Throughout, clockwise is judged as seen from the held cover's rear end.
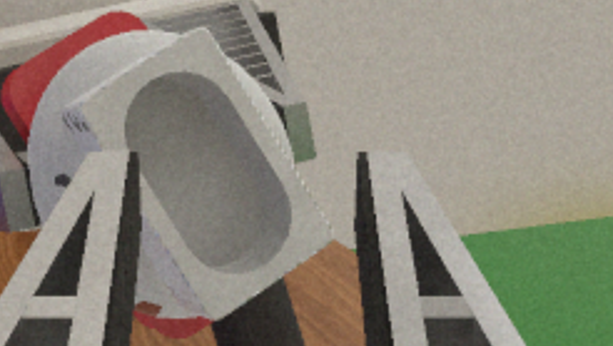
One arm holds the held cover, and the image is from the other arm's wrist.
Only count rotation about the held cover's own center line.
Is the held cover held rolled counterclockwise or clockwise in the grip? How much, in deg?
Clockwise, 20°

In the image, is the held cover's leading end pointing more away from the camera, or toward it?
Toward
